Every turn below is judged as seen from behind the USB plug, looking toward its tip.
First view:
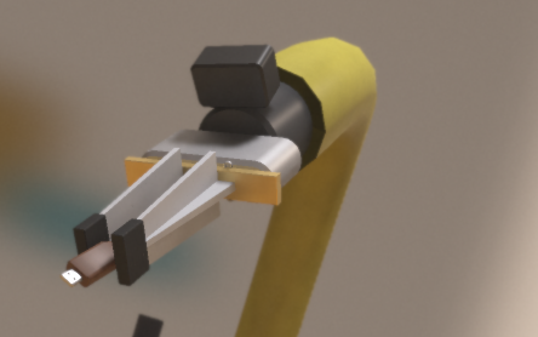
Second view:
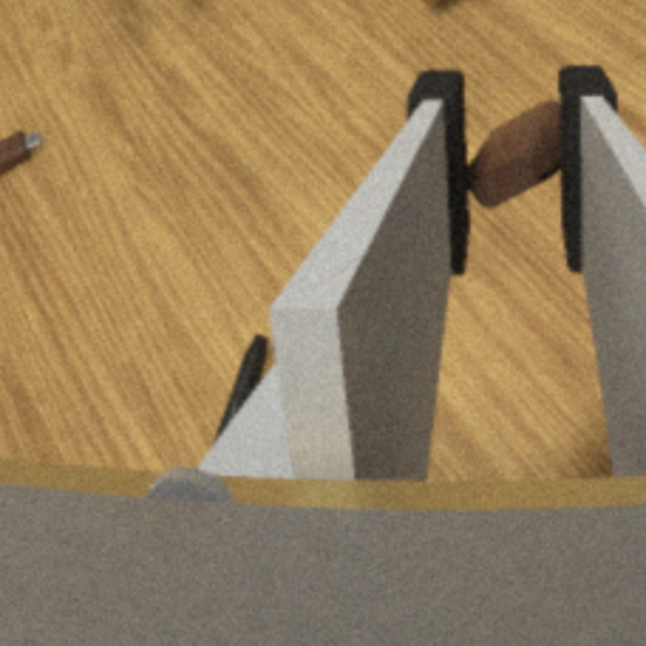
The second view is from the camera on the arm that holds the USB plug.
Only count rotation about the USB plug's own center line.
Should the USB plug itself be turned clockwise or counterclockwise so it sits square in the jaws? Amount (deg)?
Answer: 29° clockwise
